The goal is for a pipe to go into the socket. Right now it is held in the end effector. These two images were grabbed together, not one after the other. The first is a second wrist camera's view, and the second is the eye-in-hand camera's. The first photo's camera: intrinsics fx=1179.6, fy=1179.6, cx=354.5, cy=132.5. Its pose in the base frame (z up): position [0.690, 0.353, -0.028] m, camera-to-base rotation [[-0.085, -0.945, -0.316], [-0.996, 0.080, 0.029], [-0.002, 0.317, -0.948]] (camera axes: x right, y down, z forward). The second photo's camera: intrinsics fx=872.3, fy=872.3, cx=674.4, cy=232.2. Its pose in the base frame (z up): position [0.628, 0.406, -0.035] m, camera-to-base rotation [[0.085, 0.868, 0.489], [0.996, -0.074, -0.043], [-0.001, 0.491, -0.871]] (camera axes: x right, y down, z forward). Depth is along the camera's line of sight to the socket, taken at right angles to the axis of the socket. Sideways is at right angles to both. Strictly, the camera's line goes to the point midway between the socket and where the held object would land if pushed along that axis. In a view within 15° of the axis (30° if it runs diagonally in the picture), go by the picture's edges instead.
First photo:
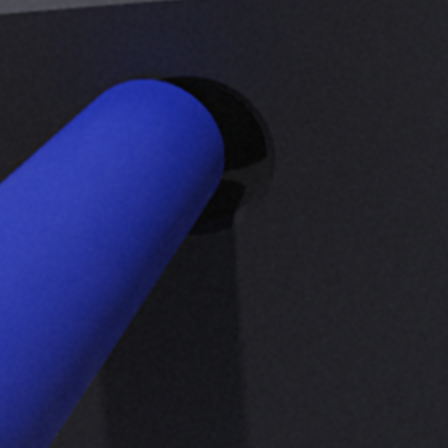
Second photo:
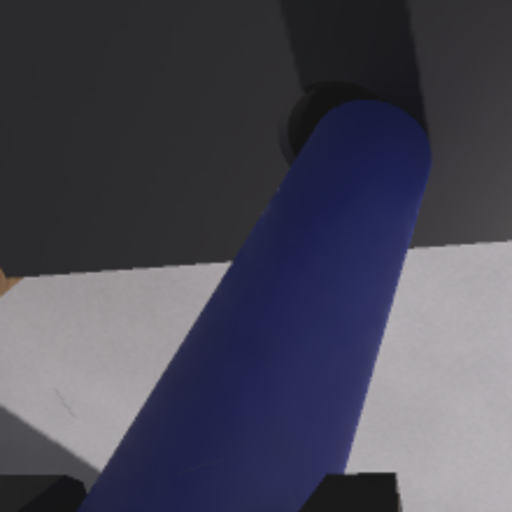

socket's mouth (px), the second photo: [345, 143]
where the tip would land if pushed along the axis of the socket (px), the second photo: [375, 151]
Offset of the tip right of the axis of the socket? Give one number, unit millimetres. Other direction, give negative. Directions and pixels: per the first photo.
-3.0
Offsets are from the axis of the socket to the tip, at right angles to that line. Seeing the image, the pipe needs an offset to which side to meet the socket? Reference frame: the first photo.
The right
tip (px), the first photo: [151, 151]
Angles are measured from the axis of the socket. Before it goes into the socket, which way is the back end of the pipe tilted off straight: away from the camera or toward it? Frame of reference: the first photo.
The back end is tilted 4° away from the camera.
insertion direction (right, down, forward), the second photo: [0.00, -0.49, 0.87]
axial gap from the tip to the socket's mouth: 0.9 mm
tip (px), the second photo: [372, 154]
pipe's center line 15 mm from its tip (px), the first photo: [85, 227]
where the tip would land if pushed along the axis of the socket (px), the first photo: [153, 147]
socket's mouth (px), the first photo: [190, 157]
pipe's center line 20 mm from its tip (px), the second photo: [329, 253]
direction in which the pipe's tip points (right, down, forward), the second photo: [-0.13, -0.48, 0.87]
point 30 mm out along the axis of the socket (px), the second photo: [206, 311]
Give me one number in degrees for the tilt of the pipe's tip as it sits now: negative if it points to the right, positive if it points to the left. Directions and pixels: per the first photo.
-6°
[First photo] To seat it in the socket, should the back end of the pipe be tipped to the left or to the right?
right
